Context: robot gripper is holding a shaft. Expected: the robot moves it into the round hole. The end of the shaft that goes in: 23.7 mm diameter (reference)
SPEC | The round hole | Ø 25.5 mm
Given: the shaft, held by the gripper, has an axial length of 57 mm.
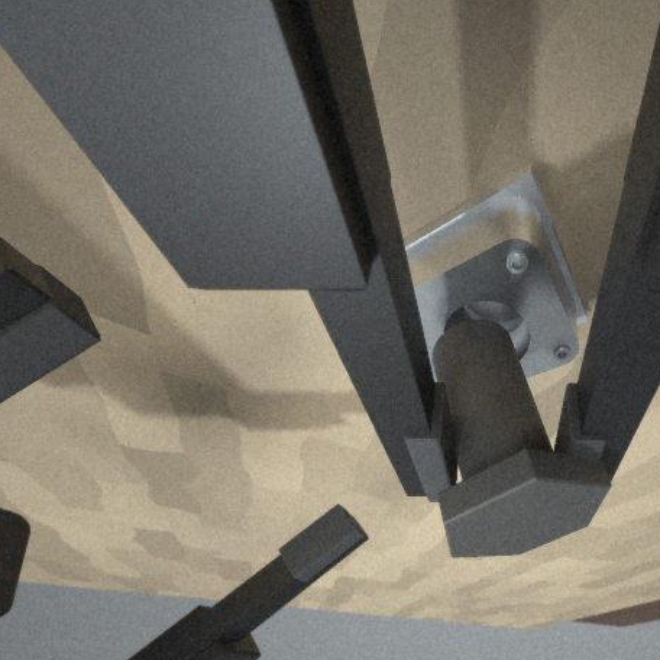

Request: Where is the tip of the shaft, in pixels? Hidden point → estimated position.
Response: (471, 350)

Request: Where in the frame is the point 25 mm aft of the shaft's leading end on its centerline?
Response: (492, 417)

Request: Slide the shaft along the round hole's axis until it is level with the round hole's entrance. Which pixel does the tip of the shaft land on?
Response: (471, 338)

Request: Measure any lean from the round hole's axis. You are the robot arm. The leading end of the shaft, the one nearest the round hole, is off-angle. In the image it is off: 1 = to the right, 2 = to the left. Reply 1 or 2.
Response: 2

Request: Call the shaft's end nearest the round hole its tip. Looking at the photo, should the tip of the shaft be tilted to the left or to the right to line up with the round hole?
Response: To the right.

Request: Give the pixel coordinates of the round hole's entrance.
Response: (487, 339)

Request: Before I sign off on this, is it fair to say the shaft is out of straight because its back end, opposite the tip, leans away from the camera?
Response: No

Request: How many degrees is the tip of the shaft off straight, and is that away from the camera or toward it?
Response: 1.7°, away from the camera

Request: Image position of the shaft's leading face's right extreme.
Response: (503, 346)

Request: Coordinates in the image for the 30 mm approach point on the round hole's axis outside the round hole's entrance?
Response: (484, 423)

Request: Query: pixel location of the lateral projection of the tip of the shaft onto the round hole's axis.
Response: (486, 350)

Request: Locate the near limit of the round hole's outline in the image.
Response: (489, 301)

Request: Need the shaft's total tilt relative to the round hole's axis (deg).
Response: 15.3
